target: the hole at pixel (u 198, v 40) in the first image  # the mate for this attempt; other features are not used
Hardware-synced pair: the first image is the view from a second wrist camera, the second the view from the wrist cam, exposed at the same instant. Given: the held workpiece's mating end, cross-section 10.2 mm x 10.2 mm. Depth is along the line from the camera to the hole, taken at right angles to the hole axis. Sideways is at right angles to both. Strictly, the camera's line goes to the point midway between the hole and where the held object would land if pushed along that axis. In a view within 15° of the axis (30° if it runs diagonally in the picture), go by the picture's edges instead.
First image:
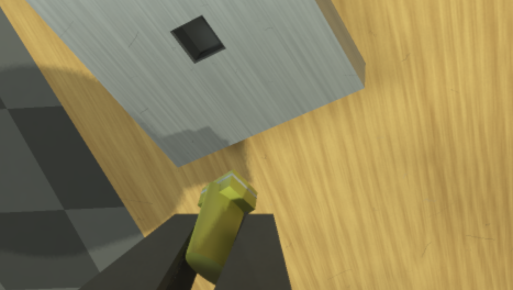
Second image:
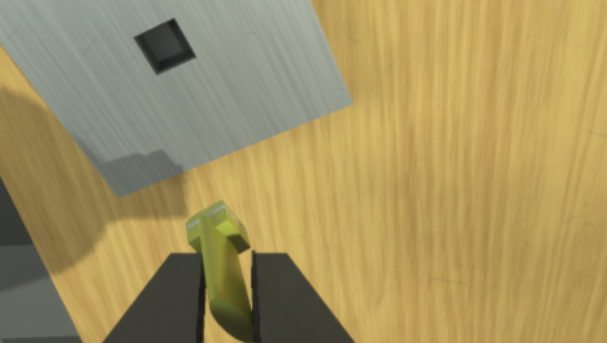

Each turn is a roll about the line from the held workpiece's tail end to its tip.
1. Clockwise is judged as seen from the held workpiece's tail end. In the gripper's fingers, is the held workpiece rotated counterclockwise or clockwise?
Counterclockwise
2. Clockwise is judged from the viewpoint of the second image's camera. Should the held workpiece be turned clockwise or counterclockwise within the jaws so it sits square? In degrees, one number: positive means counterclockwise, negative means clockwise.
-31
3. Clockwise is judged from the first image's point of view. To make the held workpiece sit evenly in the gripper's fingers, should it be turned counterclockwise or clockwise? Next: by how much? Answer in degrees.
Clockwise, 31°
